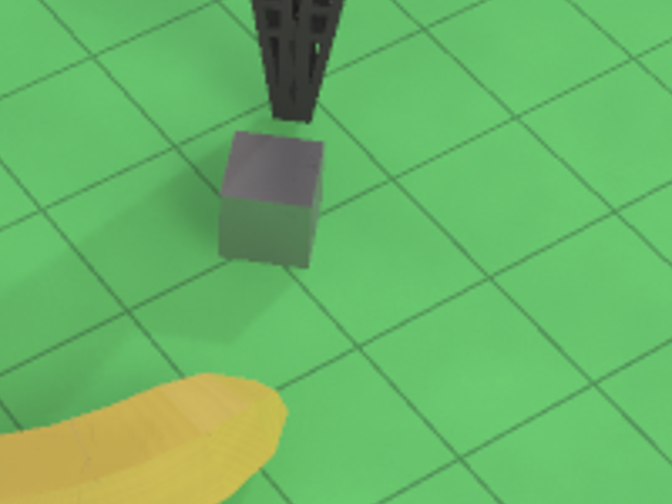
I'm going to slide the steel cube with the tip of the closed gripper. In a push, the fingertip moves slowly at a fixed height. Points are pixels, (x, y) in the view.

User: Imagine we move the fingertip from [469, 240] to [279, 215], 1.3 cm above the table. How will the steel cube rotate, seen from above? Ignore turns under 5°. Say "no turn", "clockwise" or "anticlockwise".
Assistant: clockwise

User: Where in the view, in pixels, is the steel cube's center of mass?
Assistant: [271, 199]

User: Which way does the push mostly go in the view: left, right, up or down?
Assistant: left
